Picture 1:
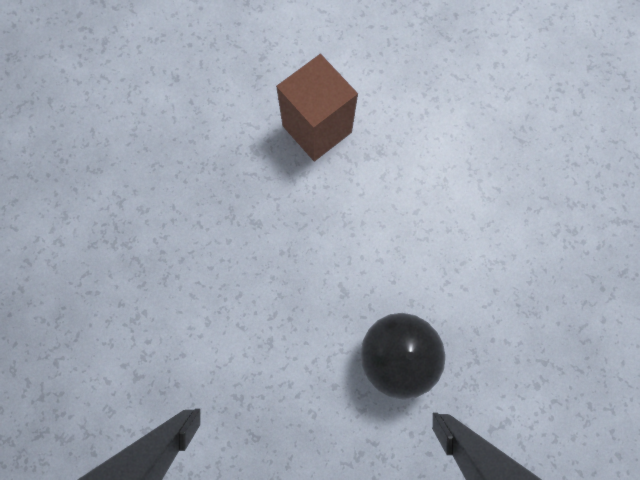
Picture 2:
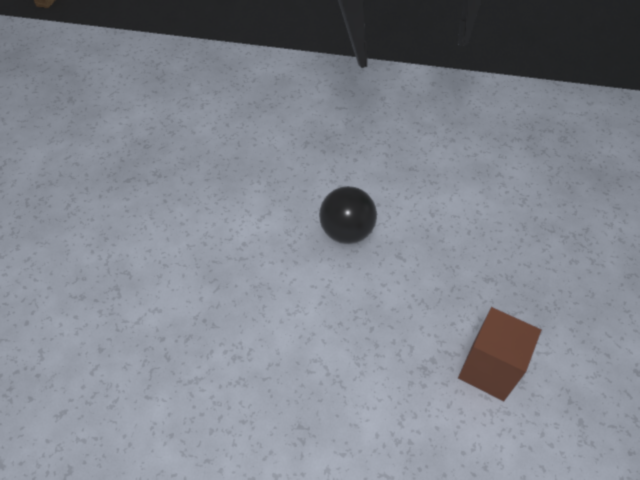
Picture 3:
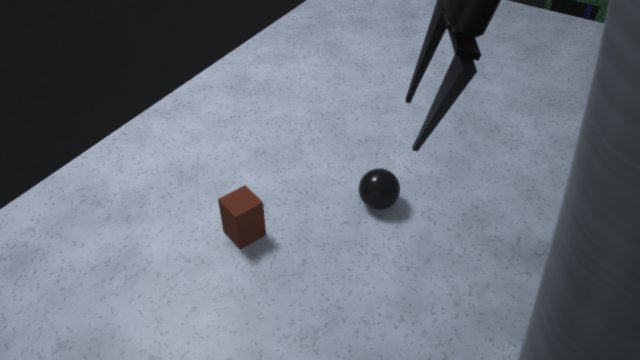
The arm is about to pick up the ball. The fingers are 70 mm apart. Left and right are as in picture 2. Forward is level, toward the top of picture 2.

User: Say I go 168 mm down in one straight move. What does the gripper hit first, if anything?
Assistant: The ball
